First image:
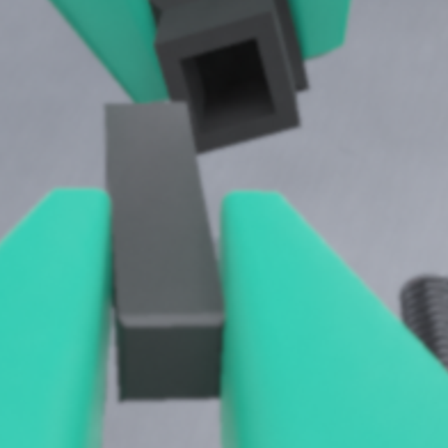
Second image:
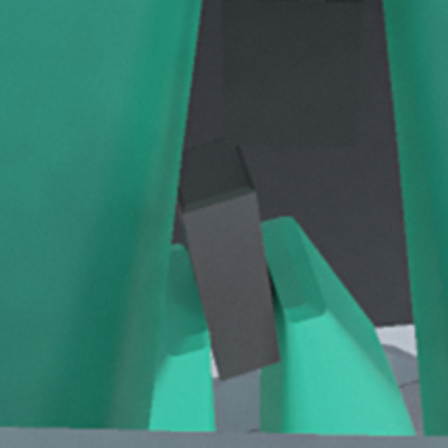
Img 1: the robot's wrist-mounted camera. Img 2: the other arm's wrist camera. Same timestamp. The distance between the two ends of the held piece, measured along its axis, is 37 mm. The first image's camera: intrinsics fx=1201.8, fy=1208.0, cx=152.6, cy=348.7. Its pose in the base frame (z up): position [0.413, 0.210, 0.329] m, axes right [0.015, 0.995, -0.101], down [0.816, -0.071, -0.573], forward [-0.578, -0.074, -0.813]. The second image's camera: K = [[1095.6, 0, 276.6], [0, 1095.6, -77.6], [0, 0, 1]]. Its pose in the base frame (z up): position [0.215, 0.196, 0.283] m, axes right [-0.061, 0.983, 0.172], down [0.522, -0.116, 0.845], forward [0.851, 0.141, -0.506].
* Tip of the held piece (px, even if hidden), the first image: (144, 137)
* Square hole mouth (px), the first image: (228, 86)
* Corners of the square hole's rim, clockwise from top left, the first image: (178, 59), (256, 36), (276, 113), (200, 134)
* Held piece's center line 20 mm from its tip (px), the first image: (157, 243)
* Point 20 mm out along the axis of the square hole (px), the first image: (225, 145)
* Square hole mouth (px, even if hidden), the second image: (290, 103)
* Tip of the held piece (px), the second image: (209, 169)
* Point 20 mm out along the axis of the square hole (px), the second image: (288, 245)
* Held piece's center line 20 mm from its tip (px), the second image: (228, 272)
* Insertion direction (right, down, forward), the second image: [0.00, -0.86, -0.51]
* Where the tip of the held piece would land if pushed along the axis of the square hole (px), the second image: (206, 100)
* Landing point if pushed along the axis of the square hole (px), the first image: (150, 111)
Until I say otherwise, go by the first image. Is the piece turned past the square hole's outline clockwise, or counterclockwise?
clockwise
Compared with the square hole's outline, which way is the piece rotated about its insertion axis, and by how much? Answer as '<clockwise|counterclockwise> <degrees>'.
clockwise 18
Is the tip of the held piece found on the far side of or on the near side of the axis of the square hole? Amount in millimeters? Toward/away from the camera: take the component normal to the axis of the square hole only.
3.7 mm to the far side
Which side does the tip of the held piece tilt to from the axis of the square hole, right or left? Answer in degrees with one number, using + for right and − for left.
-8
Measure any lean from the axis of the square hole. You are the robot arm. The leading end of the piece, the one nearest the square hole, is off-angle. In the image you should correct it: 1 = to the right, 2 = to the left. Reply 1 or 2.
1
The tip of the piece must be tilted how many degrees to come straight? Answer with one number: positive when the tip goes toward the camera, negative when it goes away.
-8°
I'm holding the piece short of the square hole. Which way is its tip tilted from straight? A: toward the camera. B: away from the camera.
A
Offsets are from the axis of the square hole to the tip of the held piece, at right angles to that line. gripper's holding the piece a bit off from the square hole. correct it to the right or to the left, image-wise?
to the right
